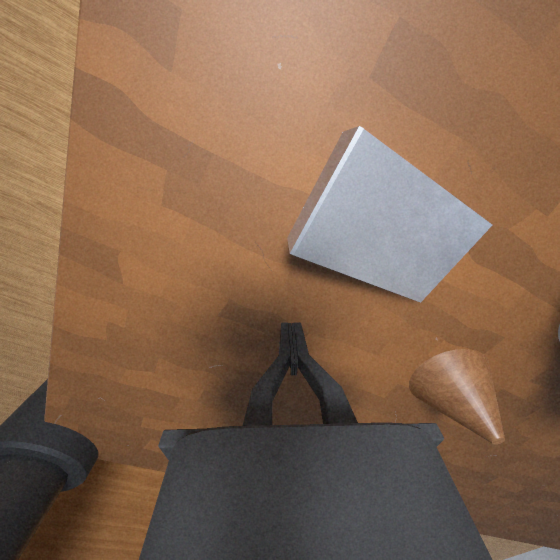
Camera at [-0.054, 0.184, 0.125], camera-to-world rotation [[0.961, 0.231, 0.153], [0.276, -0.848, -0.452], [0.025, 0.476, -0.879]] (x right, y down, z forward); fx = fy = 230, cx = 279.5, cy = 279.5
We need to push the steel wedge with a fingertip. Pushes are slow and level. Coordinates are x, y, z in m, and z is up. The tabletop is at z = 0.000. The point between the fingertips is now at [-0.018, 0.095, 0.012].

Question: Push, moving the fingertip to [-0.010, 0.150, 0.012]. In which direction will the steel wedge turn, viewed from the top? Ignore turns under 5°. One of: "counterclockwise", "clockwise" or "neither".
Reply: clockwise
